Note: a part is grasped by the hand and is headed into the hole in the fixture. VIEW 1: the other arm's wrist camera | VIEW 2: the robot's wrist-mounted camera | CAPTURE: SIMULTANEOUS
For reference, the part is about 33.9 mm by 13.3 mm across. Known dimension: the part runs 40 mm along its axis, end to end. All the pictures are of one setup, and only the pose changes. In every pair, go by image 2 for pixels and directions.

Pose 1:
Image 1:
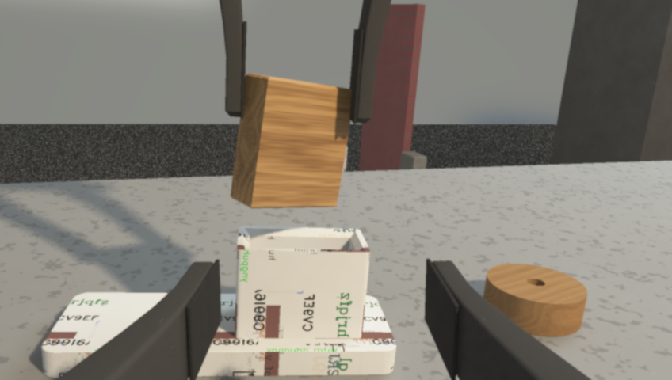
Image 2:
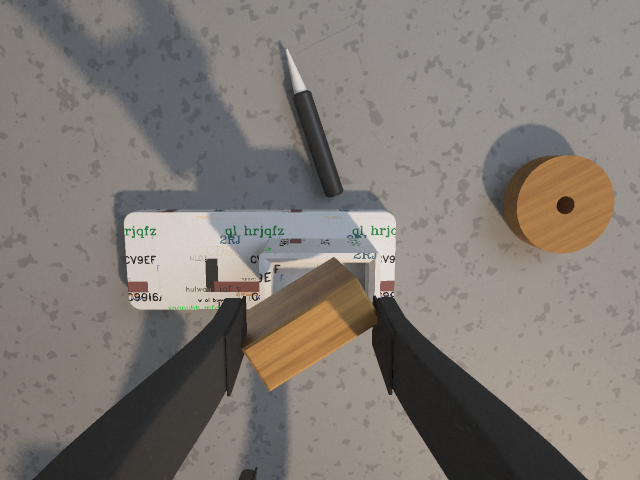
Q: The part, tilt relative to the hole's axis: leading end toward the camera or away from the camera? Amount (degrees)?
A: away, 3.8°
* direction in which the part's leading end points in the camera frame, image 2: [-0.12, -0.10, 0.99]
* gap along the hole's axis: 13.1 mm

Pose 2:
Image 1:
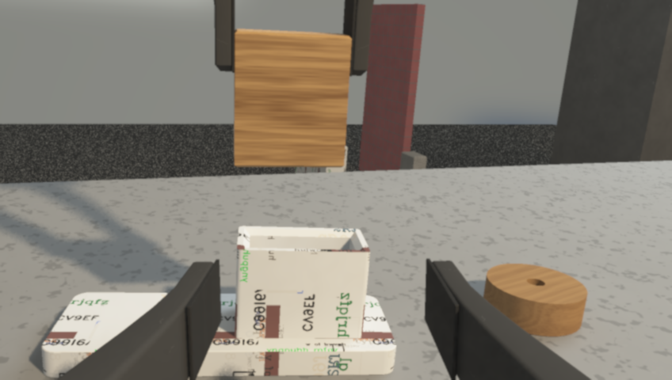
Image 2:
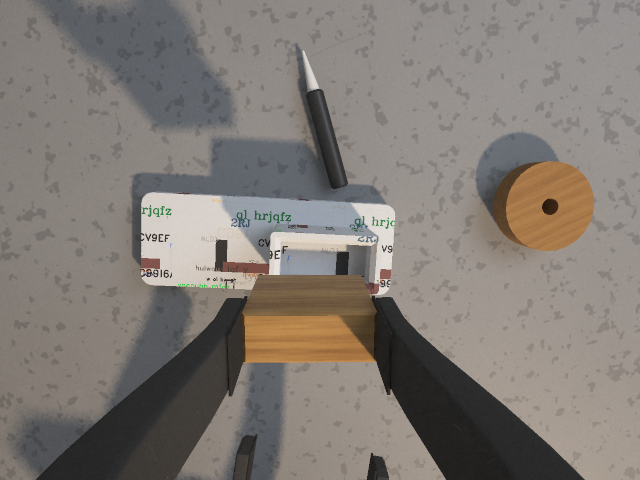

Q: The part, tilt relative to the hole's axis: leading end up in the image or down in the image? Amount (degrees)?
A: up, 2.2°
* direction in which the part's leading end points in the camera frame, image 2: [-0.02, -0.17, 0.99]
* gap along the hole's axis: 28.0 mm
